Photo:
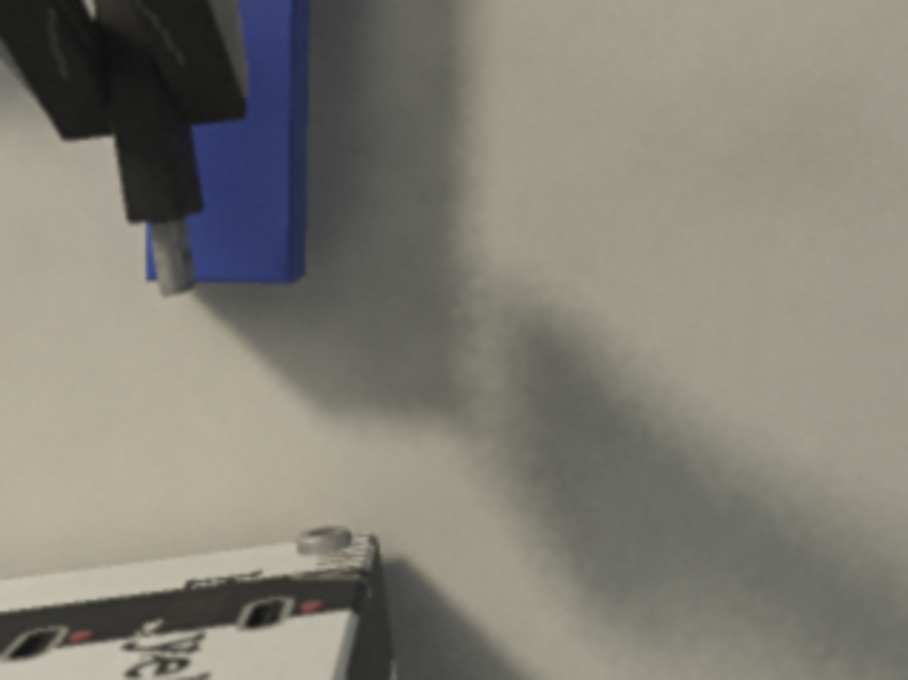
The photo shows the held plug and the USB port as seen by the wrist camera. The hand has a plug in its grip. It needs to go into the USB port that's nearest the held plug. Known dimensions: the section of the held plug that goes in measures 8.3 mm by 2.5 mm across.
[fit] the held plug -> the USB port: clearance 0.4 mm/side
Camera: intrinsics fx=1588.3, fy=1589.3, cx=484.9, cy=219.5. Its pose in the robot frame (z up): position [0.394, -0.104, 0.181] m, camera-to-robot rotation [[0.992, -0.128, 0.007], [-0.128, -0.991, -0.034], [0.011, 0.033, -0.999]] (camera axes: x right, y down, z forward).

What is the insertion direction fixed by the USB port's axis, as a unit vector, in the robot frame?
[0.00, -1.00, 0.00]

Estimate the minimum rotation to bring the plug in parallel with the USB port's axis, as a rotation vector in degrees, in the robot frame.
[-1, 0, -1]
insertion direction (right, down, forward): [0.13, 0.99, 0.03]

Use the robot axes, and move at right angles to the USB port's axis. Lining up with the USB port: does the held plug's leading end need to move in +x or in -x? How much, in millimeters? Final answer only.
3.9 mm +x

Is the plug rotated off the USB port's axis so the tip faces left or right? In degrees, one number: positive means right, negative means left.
1
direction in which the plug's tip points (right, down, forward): [0.14, 0.99, 0.05]
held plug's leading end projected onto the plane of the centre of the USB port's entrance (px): (223, 621)

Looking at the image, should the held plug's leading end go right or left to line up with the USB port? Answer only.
right
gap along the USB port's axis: 31.4 mm
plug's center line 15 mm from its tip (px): (154, 133)

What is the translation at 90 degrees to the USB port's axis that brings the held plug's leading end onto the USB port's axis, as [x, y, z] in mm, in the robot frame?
[3.9, 0.0, -0.4]
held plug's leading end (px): (178, 292)
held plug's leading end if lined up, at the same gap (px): (221, 286)
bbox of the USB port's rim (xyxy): [243, 600, 285, 628]
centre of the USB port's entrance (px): (265, 614)
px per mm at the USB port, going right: 10.7
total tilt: 1°
